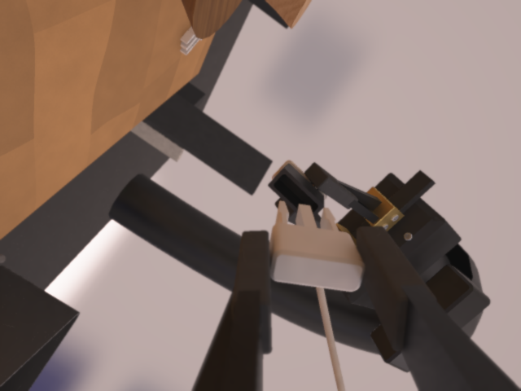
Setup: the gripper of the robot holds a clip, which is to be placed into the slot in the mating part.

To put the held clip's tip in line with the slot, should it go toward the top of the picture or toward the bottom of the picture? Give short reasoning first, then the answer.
Leading end at (302, 212), slot at (295, 195)
Gap along the axis ≈ 24.5 mm
Pushed straight in, it lands at (305, 200)
Its miss has a component of 4.2 px toward the bottom of the picture
Scale that way ≈ 2.24 px/mm
Offset = 4.2 / 2.24 = 1.9 mm
So: Up
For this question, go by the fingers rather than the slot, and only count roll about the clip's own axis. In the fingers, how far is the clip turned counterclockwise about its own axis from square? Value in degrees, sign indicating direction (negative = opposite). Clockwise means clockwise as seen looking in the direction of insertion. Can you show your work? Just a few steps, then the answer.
Across its leading end, its midline runs from (278, 209) to (327, 216)
Square in the fingers, that would run from (277, 213) to (327, 211)
So it's rolled about 11° clockwise
So: -11
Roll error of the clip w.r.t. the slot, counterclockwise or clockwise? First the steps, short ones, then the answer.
Across its leading end, its midline runs from (278, 209) to (327, 216)
Matched to the slot, that would run from (284, 197) to (320, 228)
So it's rolled about 33° counterclockwise
So: Counterclockwise
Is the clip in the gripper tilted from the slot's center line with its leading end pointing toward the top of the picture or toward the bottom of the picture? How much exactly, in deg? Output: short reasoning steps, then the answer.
Leading end at (302, 212)
30 mm back along its center line: (312, 252)
If it were straight, that would be at (296, 236)
The difference has a component of 16.1 px toward the bottom of the picture
At about 3.3 px/mm, that's 16.1 / 3.3 = 4.9 mm
Its tail end leans asin(4.9 / 30) = 9° that way, so its leading end points toward the top of the picture
So: Up, 9°
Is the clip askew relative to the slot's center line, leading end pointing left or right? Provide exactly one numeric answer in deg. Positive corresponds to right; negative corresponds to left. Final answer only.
-9
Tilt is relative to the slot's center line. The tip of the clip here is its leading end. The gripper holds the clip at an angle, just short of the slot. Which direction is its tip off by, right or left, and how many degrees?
Left, 9 degrees
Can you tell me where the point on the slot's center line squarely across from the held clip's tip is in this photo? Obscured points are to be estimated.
(290, 207)
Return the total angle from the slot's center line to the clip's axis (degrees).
13°
